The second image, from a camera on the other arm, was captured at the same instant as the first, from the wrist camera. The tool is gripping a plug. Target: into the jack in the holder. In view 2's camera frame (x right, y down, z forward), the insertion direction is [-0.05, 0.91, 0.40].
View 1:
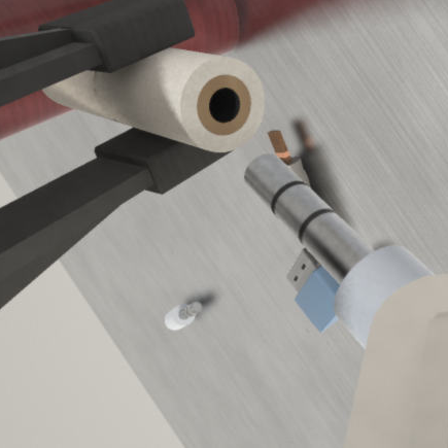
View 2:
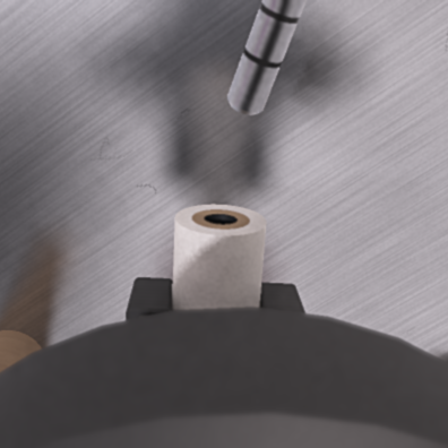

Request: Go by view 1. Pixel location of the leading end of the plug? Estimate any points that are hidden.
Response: [260, 168]
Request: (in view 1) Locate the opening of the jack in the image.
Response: [224, 105]
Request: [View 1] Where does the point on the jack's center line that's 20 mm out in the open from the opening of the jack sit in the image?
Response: [294, 121]
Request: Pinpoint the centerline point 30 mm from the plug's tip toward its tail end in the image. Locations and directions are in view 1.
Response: [374, 284]
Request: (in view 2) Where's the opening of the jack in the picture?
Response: [220, 219]
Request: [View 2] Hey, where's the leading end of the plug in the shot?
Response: [243, 108]
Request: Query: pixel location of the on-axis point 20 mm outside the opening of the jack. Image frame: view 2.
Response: [226, 116]
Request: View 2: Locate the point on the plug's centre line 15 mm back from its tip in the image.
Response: [275, 23]
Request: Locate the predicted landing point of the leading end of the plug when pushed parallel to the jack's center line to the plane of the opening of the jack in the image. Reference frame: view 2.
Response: [234, 240]
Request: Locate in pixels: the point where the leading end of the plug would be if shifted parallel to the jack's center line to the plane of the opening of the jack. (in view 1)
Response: [177, 142]
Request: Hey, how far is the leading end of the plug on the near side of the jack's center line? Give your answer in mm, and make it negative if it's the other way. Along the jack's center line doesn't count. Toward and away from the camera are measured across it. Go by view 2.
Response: 10.9
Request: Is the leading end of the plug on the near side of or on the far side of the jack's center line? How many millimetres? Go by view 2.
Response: near side, 10.9 mm
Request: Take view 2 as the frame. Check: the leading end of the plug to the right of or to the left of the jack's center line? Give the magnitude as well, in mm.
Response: right, 2.8 mm
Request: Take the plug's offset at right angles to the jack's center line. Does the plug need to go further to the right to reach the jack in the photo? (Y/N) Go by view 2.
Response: N
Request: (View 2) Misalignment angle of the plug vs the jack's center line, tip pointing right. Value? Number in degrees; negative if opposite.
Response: -16
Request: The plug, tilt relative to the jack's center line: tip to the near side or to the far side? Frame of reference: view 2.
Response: far side
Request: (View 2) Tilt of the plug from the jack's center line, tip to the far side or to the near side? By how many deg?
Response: far side, 11°
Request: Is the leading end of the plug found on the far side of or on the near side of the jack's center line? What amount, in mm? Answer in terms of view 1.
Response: near side, 7.2 mm
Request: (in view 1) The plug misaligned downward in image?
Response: Yes
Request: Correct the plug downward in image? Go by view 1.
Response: No
